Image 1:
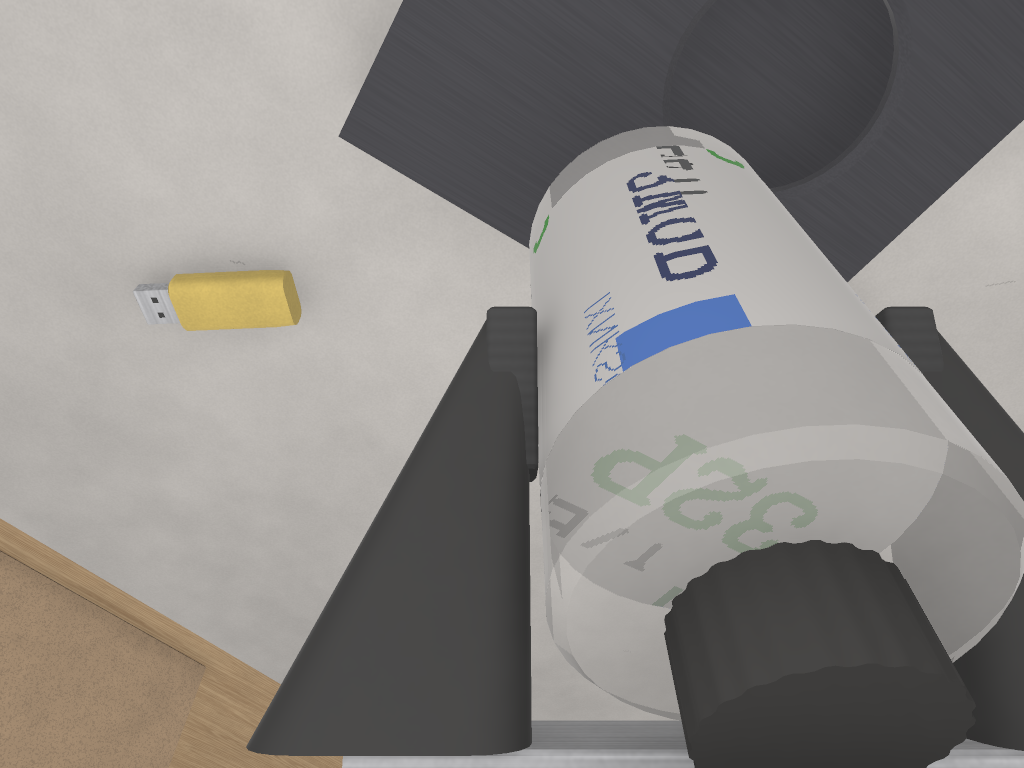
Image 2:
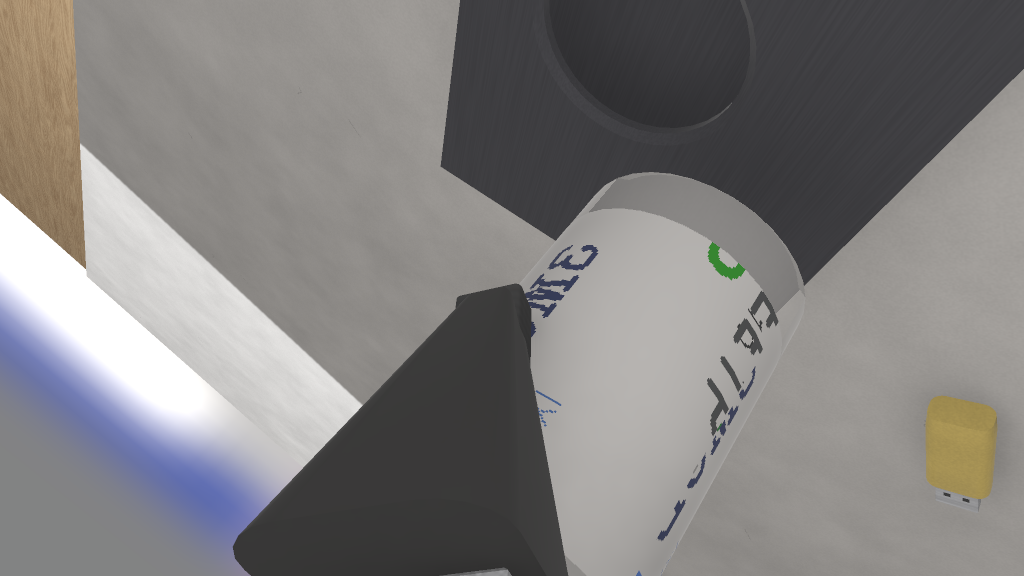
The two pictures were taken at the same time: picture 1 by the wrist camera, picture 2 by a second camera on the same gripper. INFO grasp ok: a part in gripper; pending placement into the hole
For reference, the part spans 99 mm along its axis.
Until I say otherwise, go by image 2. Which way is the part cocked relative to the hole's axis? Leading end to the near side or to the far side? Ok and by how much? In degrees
1° to the near side
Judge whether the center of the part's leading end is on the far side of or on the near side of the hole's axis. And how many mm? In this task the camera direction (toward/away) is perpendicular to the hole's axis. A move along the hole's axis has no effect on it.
10.6 mm to the far side
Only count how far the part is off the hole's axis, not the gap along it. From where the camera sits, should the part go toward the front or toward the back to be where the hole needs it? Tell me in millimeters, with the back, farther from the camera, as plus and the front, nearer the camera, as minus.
-10.6 mm
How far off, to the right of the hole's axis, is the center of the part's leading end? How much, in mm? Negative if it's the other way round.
37.4
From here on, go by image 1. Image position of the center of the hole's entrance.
(784, 90)
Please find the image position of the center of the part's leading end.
(646, 243)
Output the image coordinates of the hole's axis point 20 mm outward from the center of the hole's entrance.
(816, 119)
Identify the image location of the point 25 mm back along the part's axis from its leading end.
(668, 306)
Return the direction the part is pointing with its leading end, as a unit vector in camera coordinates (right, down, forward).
[0.00, -0.60, 0.80]
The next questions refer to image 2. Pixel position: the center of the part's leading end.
(691, 262)
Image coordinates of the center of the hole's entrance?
(635, 42)
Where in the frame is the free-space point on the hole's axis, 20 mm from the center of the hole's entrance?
(589, 92)
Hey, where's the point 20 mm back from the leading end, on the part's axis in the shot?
(643, 330)
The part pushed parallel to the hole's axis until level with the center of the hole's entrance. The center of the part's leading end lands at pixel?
(748, 173)
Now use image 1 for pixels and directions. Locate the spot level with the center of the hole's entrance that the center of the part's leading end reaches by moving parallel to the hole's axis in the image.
(626, 185)
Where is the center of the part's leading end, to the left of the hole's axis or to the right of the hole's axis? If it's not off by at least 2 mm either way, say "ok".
left
